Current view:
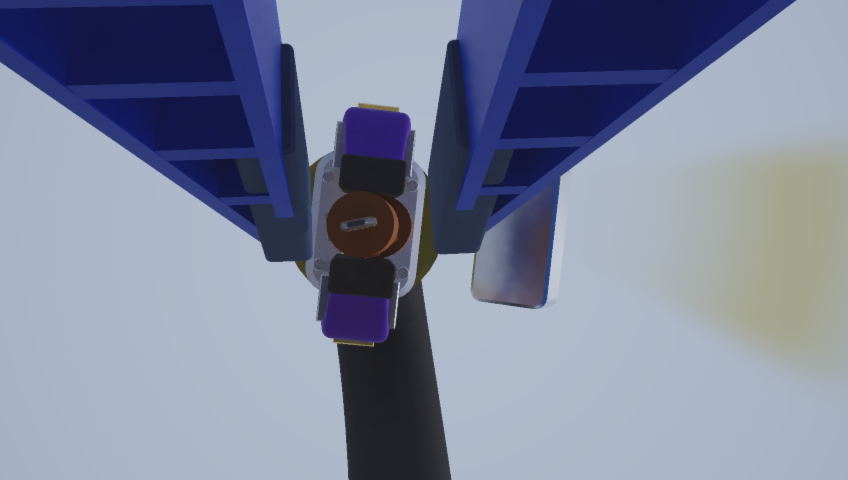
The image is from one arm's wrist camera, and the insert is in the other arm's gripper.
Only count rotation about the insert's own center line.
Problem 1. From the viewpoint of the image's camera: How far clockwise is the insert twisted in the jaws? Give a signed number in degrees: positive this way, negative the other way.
-18
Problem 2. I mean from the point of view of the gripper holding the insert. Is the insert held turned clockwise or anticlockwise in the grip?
clockwise
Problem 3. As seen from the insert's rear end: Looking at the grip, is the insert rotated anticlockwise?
no
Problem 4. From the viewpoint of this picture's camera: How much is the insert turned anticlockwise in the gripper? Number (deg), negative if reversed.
18
